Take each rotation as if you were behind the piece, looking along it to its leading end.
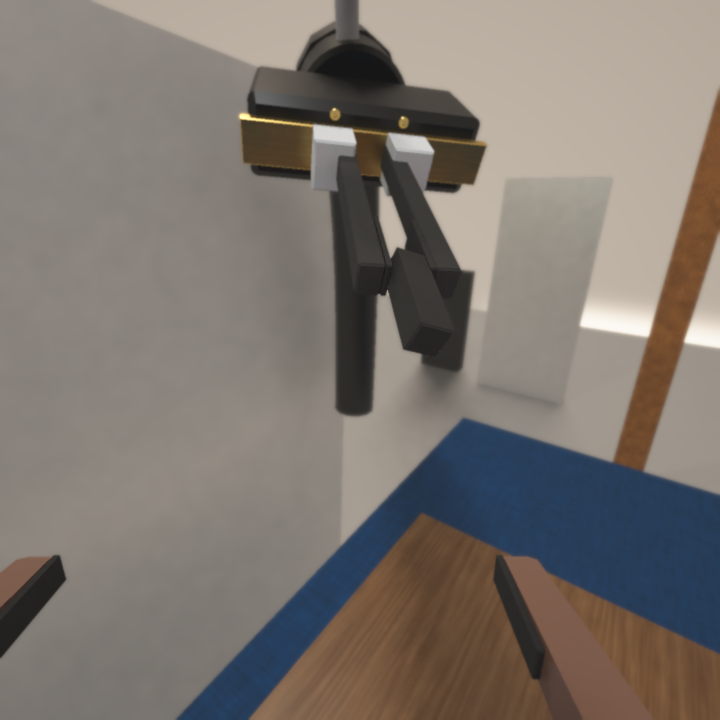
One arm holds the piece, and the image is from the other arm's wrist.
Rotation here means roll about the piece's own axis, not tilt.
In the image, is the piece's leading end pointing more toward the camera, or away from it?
Toward

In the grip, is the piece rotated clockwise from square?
No

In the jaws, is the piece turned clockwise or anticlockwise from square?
Anticlockwise
